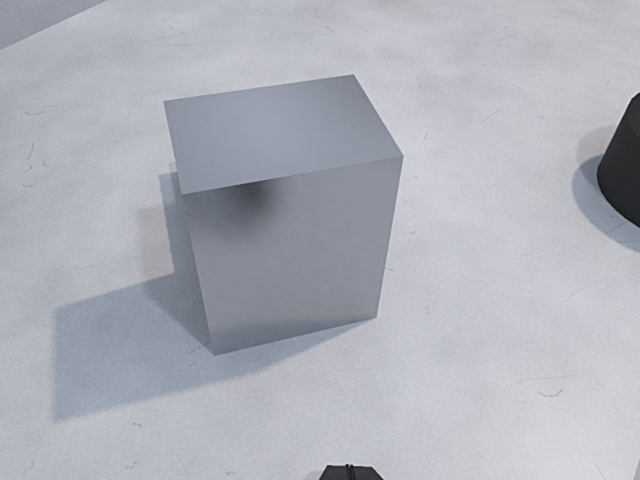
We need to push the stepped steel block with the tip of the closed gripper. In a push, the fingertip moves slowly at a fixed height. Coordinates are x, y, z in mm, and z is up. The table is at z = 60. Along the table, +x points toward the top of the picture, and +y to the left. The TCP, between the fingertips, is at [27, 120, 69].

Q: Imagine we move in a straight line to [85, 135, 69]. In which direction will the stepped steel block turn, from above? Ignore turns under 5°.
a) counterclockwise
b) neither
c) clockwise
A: b
